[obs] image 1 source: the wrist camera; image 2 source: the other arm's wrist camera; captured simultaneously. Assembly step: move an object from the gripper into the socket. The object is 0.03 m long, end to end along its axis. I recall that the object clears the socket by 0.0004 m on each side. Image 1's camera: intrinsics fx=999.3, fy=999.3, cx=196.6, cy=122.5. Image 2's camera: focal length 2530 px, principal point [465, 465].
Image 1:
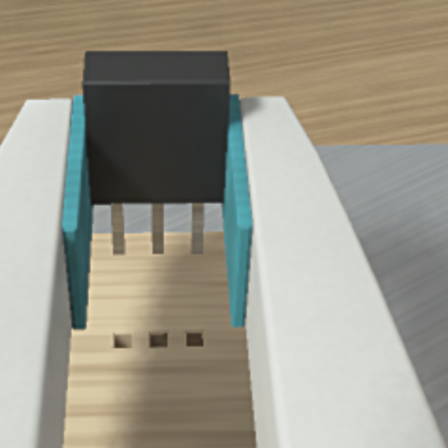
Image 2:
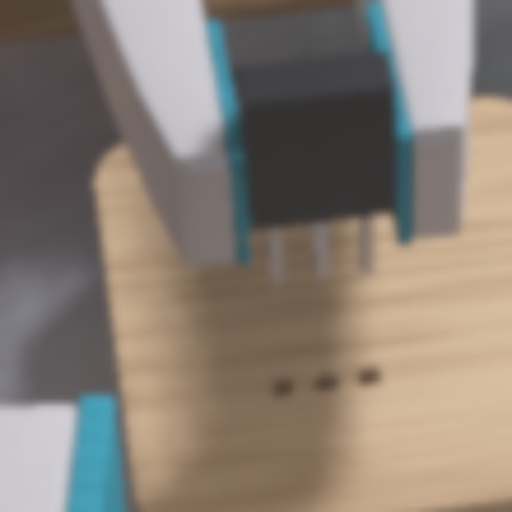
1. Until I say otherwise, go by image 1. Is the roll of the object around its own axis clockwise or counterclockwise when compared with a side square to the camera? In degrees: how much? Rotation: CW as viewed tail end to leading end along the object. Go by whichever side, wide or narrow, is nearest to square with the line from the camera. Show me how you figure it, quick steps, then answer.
Across its leading end, its midline runs from [113, 250] to [202, 249]
Square to the camera, that would run from [113, 250] to [202, 249]
So it's rolled about 0°
So: 0°

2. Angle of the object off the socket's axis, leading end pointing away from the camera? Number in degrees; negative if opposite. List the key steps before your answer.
Leading end at [157, 250]
30 mm back along its center line: [156, 66]
If it were straight, that would be at [155, 66]
The difference has a component of 0.0 px away from the camera
At about 5.39 px/mm, that's 0.0 / 5.39 = 0.0 mm
Its tail end leans asin(0.0 / 30) = 0° that way
So: 0

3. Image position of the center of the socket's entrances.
[158, 339]

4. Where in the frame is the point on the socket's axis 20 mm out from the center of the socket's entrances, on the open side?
[157, 242]

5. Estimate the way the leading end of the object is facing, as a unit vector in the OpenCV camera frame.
[-0.02, 0.77, 0.64]

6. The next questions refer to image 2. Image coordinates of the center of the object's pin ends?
[322, 274]

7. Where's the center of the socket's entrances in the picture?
[326, 381]

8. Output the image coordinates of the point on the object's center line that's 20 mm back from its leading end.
[317, 146]

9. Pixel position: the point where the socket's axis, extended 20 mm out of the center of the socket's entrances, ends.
[321, 265]

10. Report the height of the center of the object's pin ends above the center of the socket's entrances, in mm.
18.5

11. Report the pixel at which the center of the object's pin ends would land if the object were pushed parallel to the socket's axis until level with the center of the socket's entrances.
[326, 381]

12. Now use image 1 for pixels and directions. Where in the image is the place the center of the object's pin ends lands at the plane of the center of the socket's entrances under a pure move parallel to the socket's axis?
[158, 338]
